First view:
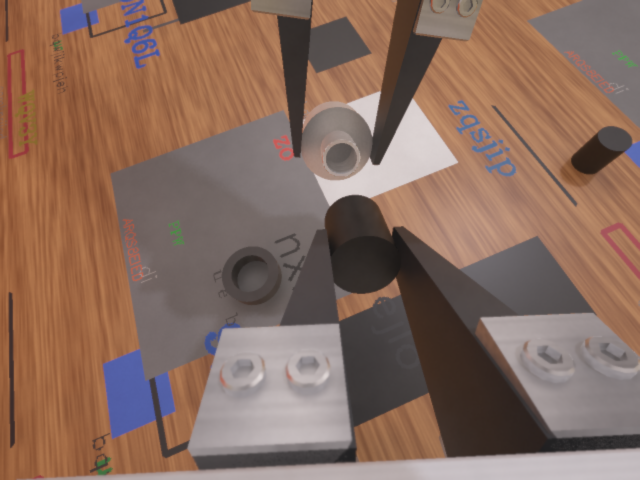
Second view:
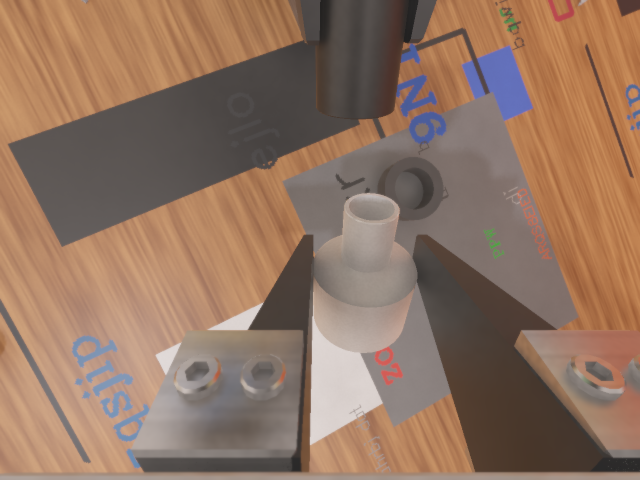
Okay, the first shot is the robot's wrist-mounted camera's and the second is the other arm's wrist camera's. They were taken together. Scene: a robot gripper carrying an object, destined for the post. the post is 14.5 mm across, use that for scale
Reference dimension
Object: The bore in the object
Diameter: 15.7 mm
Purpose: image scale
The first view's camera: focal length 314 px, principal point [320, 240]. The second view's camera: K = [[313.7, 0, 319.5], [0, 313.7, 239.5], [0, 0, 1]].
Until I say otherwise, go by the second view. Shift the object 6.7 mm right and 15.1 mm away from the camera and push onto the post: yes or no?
No. That move goes the wrong way. Tilt the object's rear end 3° toward the camera, pivoting on its leading end. Shift the object 6.7 mm right and 15.1 mm toward the camera. Then guide it straight on.
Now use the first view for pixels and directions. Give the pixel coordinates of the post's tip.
[341, 158]
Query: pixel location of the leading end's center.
[353, 220]
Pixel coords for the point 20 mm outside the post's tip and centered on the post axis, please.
[347, 175]
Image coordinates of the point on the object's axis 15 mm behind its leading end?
[359, 244]
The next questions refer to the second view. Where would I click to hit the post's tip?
[371, 207]
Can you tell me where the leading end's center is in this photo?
[354, 108]
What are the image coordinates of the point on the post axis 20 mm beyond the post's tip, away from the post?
[381, 131]
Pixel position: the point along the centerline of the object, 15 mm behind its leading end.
[359, 39]
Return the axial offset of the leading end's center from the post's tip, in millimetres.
20.0 mm
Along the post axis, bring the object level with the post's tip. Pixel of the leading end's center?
[350, 177]
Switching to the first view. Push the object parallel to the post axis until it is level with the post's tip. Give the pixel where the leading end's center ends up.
[346, 199]
